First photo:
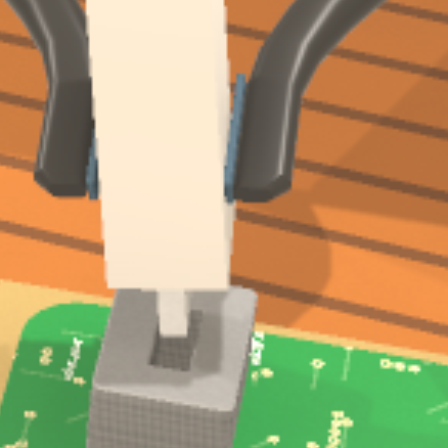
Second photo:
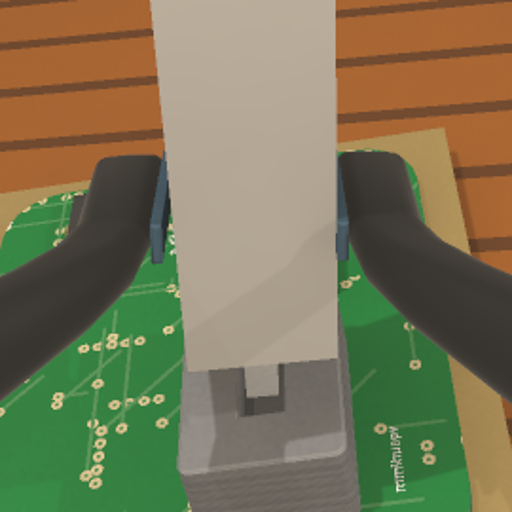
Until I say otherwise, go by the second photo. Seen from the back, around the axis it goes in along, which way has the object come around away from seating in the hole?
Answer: Counterclockwise

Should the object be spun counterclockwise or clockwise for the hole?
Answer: Clockwise

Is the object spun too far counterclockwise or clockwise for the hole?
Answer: Counterclockwise

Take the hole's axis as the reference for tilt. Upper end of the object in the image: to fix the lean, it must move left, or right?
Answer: left

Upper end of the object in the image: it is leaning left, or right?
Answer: right

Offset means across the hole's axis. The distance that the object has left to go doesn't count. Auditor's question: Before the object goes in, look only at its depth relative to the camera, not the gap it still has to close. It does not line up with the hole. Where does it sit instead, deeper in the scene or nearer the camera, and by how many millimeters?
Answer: Nearer the camera, 1.6 mm

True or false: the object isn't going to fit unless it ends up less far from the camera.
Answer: False

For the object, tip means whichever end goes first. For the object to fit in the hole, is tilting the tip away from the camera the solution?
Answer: No

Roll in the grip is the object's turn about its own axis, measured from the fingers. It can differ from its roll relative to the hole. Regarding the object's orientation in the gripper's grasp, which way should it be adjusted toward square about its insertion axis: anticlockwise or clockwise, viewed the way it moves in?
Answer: Clockwise

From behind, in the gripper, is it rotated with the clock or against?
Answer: against

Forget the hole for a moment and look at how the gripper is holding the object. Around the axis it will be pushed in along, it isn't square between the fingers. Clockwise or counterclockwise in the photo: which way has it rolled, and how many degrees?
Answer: counterclockwise, 4 degrees
